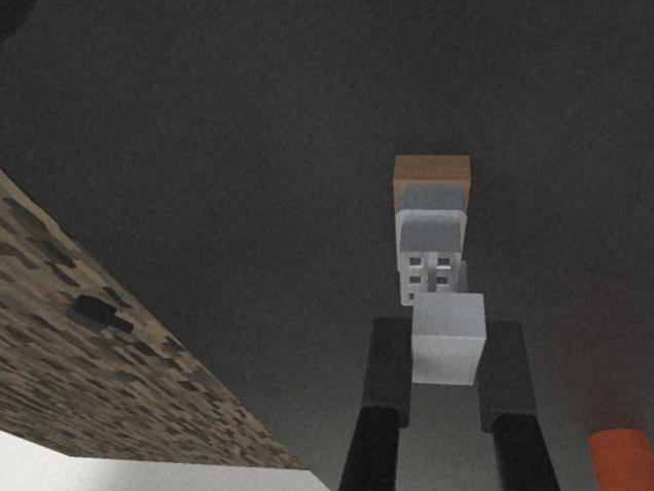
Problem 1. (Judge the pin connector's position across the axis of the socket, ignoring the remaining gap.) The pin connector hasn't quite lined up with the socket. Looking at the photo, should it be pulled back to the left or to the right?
It should be pulled back to the left.
